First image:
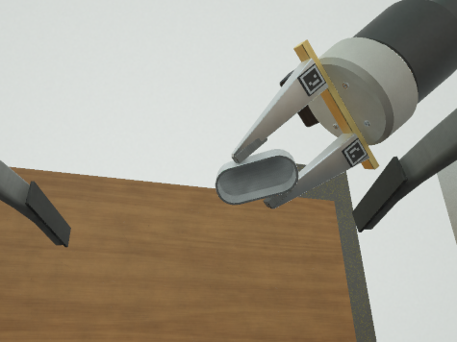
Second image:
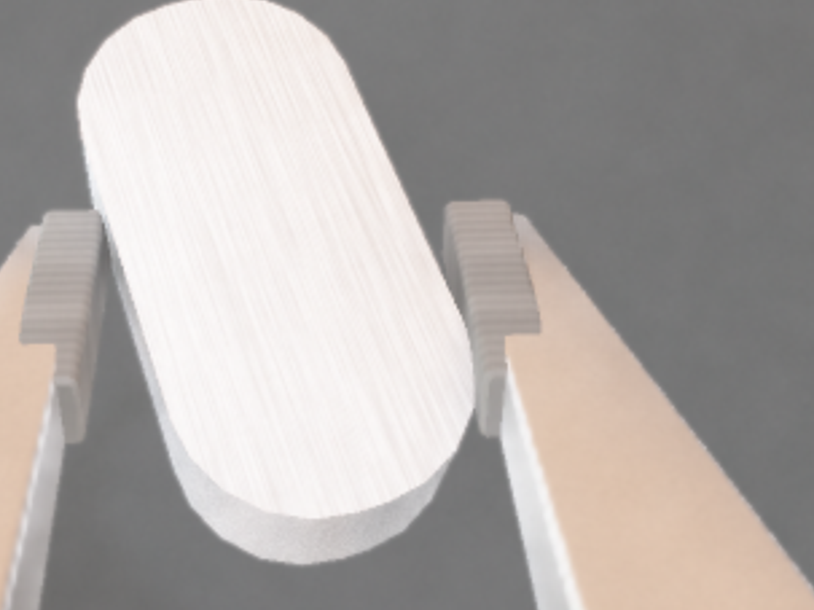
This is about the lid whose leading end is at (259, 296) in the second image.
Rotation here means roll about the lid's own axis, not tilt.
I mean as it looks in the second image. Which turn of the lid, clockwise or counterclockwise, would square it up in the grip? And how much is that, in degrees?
Clockwise, 18°

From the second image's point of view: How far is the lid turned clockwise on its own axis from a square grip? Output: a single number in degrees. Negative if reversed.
-18

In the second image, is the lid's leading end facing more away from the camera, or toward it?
Away
